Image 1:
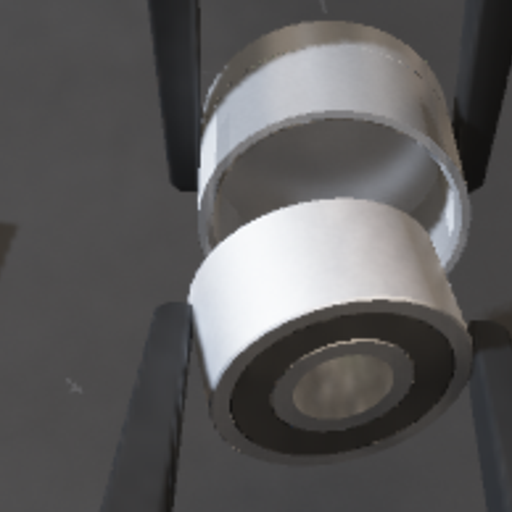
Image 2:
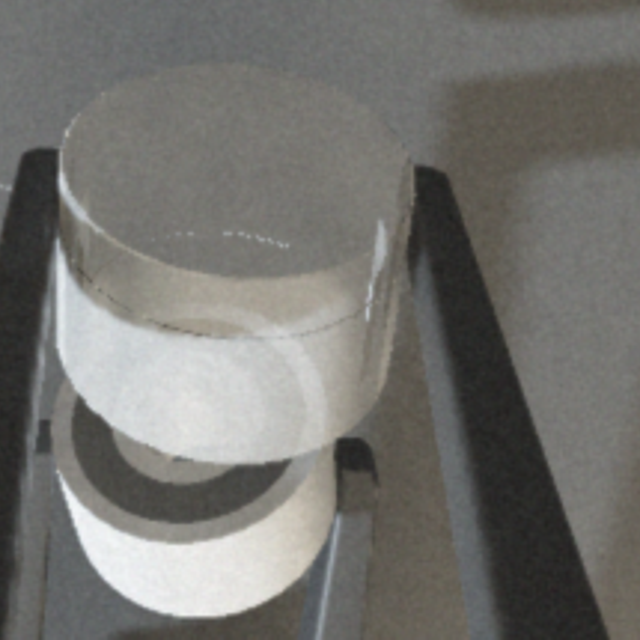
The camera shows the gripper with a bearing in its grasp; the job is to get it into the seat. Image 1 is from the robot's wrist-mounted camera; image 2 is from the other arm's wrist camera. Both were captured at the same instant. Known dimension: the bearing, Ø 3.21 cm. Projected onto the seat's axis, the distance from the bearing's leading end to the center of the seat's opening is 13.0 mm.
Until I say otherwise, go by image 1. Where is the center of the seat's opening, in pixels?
[333, 224]

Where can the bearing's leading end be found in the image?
[313, 288]

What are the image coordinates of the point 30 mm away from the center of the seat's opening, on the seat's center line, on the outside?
[349, 383]

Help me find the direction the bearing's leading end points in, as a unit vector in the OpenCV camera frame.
[-0.19, -0.64, 0.74]

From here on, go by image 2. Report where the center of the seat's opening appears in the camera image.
[222, 333]

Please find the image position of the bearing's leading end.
[186, 414]

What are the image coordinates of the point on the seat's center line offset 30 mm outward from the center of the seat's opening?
[207, 519]

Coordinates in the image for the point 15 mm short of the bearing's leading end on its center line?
[204, 487]

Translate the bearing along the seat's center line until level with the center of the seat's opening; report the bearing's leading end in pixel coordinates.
[192, 330]

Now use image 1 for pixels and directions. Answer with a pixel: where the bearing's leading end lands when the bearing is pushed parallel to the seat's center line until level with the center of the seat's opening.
[309, 225]

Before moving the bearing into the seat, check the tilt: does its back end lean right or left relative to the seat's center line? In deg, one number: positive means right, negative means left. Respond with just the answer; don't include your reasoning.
9.8

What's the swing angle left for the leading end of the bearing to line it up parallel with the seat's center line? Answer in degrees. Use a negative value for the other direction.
-9.8

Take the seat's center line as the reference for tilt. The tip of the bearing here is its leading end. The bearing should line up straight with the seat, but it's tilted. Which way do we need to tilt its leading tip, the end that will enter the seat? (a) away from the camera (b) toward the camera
a
